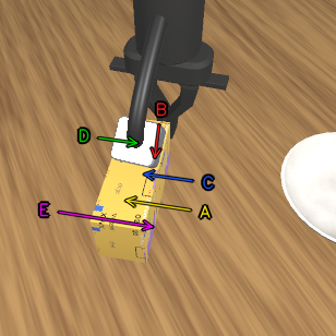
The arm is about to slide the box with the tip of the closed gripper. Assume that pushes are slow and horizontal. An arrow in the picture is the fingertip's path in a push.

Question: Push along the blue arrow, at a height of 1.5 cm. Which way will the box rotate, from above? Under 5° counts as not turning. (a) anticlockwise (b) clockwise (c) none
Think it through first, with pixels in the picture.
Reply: The push goes from (192, 180) to (144, 174).
In the picture, it goes mostly left.
The center of mass is at (135, 186). Projected to the push's height, it's at (136, 195).
The push's line passes above the center of mass.
Pushing left, above the center of mass, turns it counterclockwise.
Answer: a
